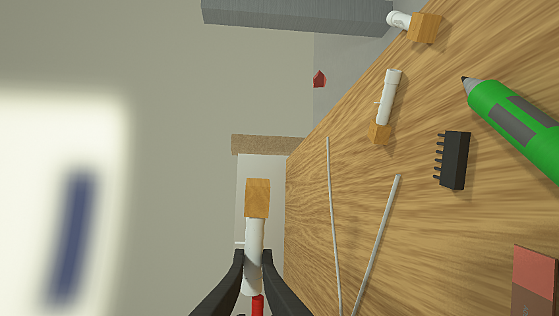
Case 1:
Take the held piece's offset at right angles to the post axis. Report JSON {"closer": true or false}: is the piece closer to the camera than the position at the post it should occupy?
{"closer": false}
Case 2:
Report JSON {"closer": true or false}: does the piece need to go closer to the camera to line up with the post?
{"closer": true}
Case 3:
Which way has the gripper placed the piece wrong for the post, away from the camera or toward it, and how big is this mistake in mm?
Away from the camera, 2 mm.
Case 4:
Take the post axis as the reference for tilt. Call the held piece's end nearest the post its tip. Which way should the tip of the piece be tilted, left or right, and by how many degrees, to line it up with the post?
Right, 2 degrees
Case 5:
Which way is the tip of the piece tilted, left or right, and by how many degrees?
Left, 2 degrees
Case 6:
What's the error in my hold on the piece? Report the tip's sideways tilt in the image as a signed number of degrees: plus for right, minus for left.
-2°
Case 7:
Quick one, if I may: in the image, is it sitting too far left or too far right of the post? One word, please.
left
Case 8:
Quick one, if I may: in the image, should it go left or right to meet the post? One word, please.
right
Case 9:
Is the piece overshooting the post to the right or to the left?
left
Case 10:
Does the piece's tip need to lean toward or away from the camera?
It needs to lean toward the camera.
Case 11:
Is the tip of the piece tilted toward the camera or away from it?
away
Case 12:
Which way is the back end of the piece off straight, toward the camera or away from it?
Toward the camera, by 2°.
